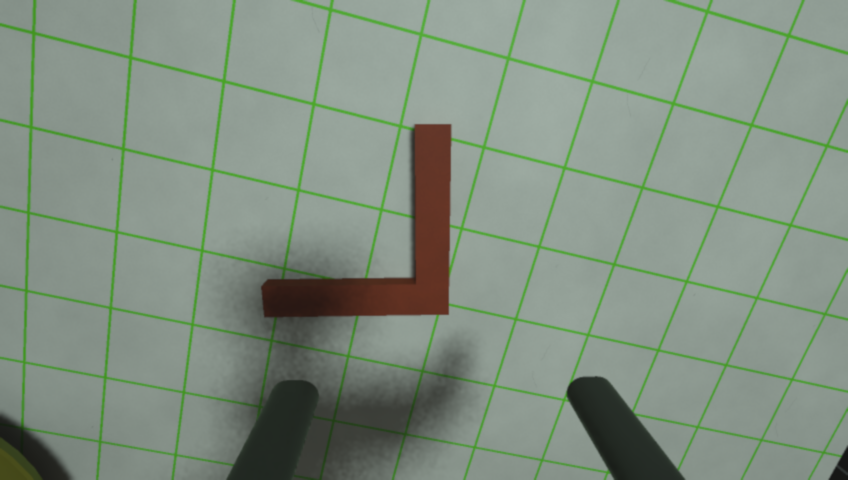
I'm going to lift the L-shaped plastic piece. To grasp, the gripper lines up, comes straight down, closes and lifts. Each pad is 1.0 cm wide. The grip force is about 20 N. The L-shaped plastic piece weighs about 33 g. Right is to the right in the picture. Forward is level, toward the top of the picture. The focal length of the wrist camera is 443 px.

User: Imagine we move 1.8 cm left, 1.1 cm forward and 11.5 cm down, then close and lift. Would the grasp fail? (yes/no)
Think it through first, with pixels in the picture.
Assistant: Open fingertips: (327, 249) and (461, 248)
Their height above the table: 0.6 cm
Way in: clear.
The fingers overlap it by 0.5 cm from their tips.
Width at the pads: 1.7 cm
Once gripped, the pads press on it head-on.
Weight: about 33 g
Center of mass: (390, 256), 2.3 cm horizontally from the middle of where it's gripped
The pads can hold that.
Answer: no

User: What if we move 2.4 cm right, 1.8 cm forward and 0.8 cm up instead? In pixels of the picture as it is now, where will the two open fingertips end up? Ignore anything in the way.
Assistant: (402, 348) and (669, 345)

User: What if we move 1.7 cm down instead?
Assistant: (329, 362) and (547, 360)

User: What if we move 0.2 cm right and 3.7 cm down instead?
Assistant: (344, 333) and (536, 331)

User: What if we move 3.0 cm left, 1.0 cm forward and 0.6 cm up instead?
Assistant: (200, 372) and (465, 369)

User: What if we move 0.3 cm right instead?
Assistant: (329, 392) and (573, 388)

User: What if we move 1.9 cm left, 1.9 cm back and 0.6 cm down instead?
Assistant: (265, 436) and (493, 433)

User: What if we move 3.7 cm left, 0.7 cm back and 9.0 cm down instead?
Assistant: (279, 299) and (426, 298)
